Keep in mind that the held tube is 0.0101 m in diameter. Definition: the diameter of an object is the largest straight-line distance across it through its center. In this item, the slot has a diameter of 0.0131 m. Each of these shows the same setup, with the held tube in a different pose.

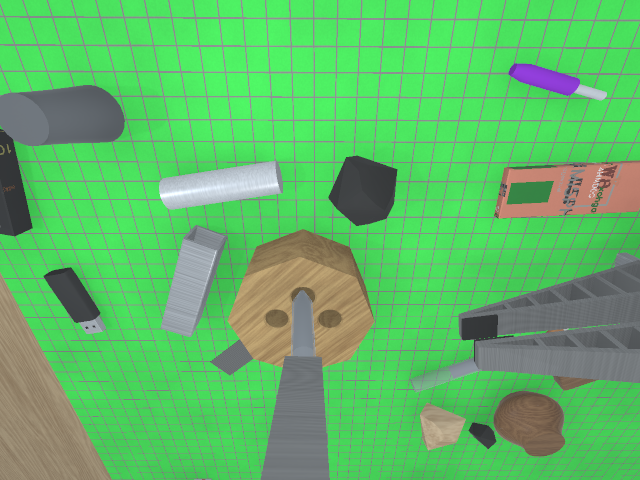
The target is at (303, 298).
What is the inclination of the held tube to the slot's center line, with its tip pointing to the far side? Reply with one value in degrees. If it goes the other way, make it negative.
-3.5
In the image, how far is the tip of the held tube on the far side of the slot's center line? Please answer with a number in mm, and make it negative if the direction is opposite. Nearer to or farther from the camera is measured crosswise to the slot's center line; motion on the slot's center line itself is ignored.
-5.8
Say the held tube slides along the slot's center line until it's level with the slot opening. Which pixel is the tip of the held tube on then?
(302, 289)
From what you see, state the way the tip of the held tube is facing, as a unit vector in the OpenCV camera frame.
[-0.07, -0.49, 0.87]

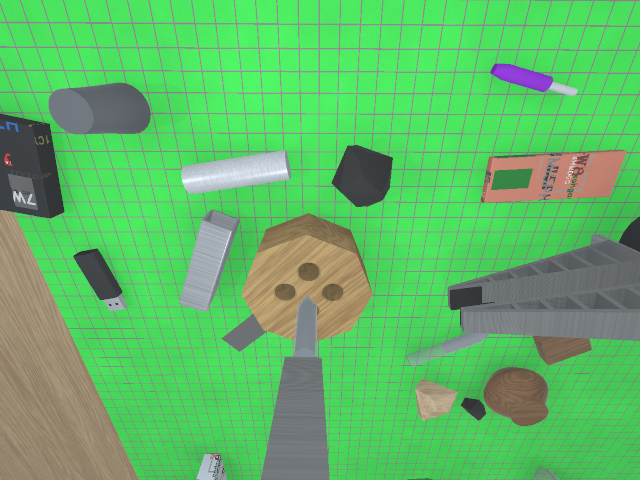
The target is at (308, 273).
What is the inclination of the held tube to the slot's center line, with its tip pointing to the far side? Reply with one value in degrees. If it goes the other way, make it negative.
0.0
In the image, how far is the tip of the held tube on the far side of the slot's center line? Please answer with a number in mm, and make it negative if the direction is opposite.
0.0
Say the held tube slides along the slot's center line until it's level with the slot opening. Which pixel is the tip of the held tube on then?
(308, 273)
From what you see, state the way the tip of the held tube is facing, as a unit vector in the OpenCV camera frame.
[-0.01, -0.43, 0.90]

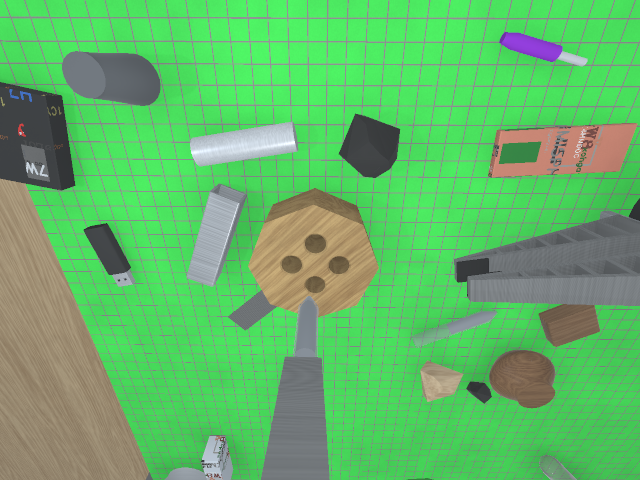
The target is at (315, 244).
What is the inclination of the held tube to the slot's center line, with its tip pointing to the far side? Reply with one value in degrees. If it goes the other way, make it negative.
0.0
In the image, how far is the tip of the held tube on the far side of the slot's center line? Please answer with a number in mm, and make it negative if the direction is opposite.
15.4
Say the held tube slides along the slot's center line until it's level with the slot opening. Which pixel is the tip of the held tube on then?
(311, 266)
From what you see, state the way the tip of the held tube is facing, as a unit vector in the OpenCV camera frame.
[0.01, -0.43, 0.90]

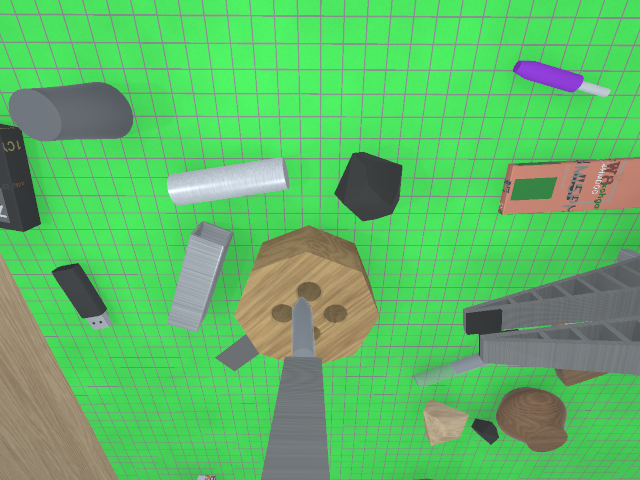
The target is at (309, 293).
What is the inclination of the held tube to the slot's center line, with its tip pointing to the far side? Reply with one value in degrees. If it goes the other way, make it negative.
0.7
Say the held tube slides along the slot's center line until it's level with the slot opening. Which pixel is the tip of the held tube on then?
(302, 292)
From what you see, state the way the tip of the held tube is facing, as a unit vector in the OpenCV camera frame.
[-0.07, -0.42, 0.90]

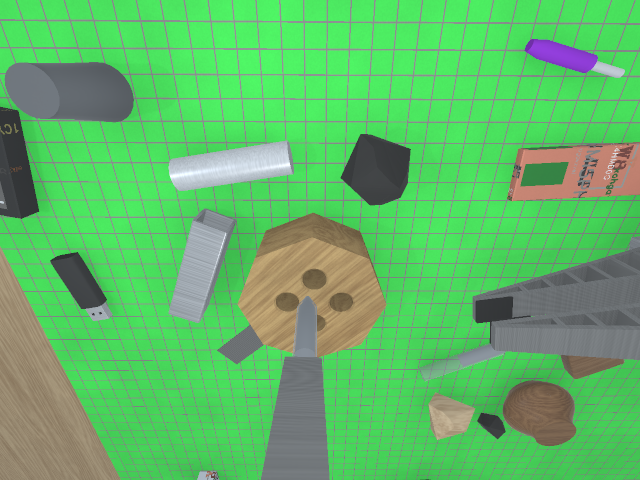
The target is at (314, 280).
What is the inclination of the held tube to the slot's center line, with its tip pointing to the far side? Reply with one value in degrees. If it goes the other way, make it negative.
0.0
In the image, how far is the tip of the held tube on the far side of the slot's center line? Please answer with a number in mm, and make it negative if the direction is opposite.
8.1
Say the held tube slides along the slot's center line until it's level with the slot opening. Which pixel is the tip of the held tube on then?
(307, 292)
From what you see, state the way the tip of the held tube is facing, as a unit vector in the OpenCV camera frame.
[-0.01, -0.43, 0.90]

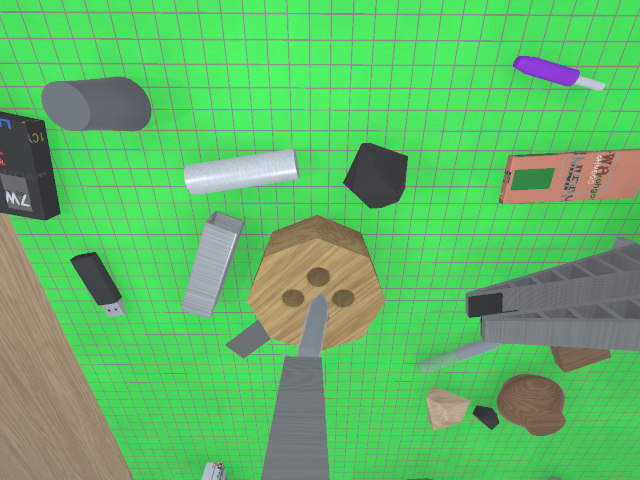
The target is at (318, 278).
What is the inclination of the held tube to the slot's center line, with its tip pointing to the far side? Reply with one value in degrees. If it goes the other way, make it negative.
-2.1
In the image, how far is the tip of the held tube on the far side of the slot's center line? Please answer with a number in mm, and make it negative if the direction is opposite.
0.2
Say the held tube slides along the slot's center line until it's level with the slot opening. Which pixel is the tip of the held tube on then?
(321, 278)
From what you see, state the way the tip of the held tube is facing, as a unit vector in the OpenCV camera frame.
[0.15, -0.46, 0.88]

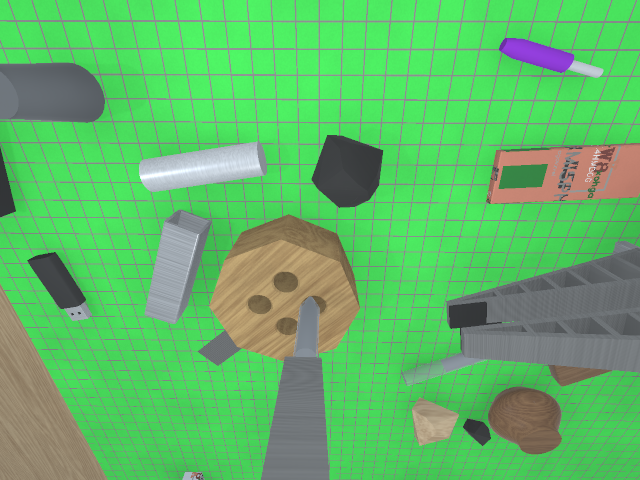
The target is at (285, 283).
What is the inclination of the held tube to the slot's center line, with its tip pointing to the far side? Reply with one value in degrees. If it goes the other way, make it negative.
0.2
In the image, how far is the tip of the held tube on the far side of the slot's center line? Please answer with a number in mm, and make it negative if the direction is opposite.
6.3
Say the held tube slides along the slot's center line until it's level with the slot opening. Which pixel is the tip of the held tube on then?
(310, 296)
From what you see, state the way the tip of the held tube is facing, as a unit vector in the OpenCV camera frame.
[0.02, -0.43, 0.90]
